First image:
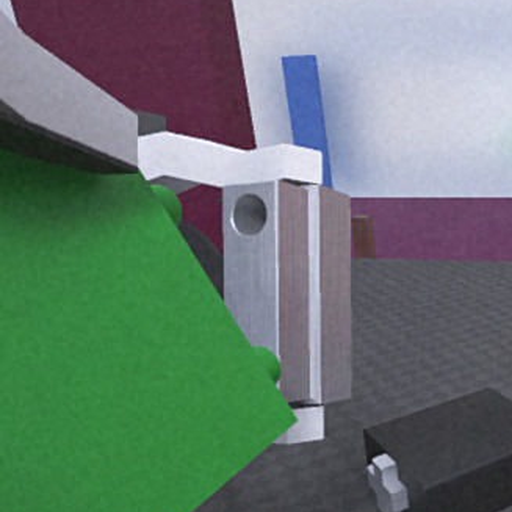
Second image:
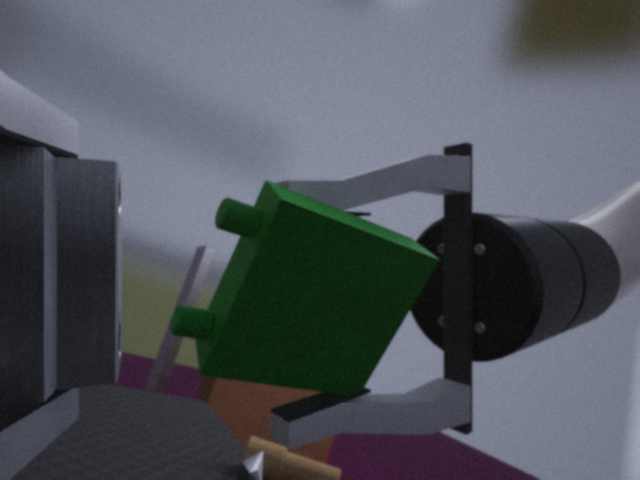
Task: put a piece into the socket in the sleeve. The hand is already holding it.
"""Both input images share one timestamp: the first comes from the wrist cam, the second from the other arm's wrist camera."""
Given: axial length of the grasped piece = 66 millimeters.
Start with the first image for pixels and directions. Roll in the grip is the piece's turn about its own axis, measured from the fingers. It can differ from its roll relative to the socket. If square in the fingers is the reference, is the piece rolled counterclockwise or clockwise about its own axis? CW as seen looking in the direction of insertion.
counterclockwise
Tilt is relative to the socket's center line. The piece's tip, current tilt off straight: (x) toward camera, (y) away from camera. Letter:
y
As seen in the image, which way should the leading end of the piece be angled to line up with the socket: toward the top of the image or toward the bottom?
bottom
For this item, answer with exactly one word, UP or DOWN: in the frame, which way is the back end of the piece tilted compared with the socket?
DOWN
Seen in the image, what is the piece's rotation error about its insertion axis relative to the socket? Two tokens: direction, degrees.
anticlockwise 24
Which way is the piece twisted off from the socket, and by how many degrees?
Counterclockwise, 24°
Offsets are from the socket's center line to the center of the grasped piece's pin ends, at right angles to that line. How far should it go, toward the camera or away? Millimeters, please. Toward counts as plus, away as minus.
-7.2 mm
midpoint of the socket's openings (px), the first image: (249, 292)
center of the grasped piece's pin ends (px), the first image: (214, 289)
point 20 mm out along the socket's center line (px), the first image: (173, 287)
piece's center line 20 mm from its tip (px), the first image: (132, 319)
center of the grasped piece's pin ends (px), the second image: (196, 267)
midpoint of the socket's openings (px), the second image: (119, 269)
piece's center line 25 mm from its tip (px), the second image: (280, 289)
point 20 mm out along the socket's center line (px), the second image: (209, 267)
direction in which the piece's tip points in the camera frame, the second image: [-0.83, -0.29, -0.47]
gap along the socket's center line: 0.0178 m
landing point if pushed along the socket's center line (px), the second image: (121, 269)
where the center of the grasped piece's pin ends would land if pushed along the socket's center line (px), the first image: (277, 293)
